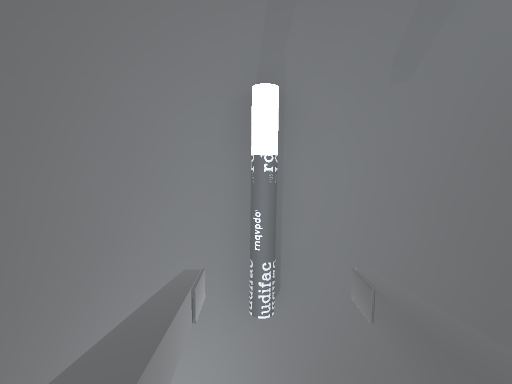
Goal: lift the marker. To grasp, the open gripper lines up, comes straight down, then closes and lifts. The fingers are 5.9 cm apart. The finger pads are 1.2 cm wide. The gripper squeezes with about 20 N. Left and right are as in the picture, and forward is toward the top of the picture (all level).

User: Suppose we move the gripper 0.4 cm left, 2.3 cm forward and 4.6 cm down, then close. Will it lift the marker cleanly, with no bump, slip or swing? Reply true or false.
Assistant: false

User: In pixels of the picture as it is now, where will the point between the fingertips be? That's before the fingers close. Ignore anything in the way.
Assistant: (264, 208)
